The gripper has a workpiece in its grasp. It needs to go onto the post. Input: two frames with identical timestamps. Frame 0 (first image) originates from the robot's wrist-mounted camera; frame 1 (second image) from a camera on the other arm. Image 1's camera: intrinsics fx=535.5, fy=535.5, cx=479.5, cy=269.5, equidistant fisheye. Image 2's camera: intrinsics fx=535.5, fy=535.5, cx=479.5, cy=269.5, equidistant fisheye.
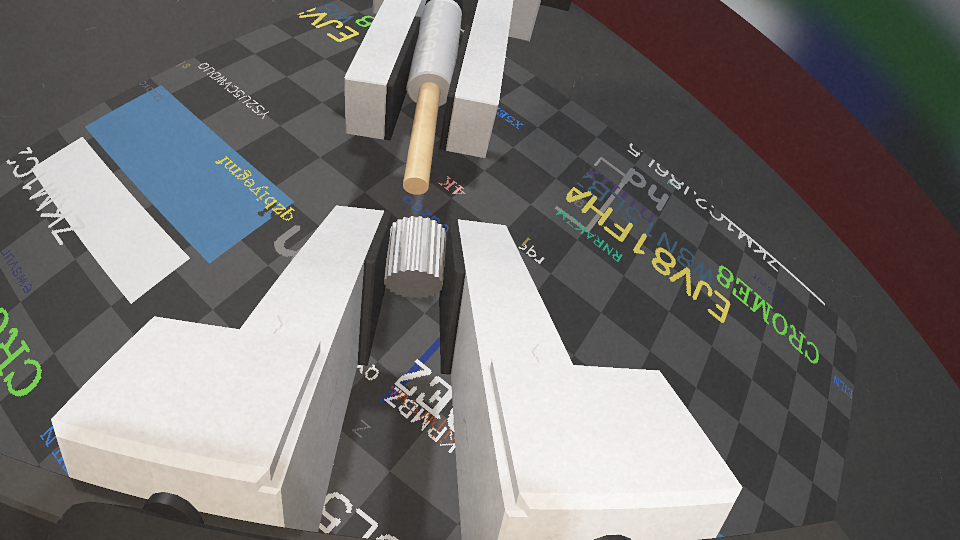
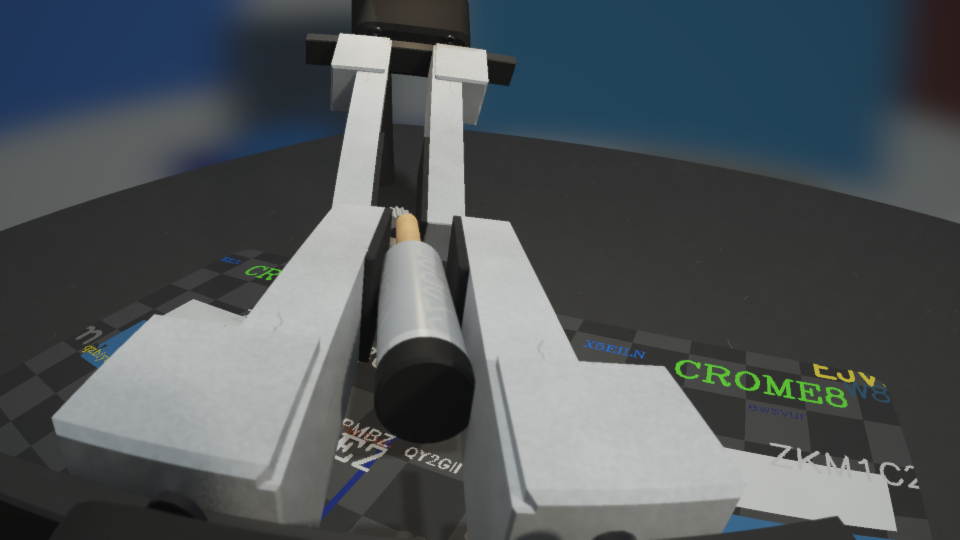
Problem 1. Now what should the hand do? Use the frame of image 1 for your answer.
Swing the workpiece's rear end 2° left and 3° towards the camera, pivoting on its leading end. Shift the workpiece 2.1 mm left and 7.3 mm towards the camera. Then slide it straight on.

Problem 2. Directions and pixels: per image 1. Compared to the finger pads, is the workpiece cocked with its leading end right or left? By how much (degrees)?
2° left
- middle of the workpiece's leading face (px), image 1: (417, 232)
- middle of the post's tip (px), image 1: (415, 186)
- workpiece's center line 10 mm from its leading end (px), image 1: (415, 265)
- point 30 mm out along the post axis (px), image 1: (402, 284)
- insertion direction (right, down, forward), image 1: [0.03, -0.84, 0.54]
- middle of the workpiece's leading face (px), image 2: (397, 237)
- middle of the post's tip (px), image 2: (406, 224)
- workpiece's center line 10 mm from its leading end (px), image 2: (396, 230)
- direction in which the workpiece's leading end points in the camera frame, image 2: [0.20, 0.30, -0.93]
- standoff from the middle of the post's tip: 9.5 mm
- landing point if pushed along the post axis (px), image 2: (397, 246)
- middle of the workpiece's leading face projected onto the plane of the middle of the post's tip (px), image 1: (421, 204)

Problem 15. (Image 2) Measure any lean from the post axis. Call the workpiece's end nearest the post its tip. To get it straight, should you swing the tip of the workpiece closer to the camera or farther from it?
farther

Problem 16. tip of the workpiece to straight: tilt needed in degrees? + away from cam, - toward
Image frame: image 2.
+2°
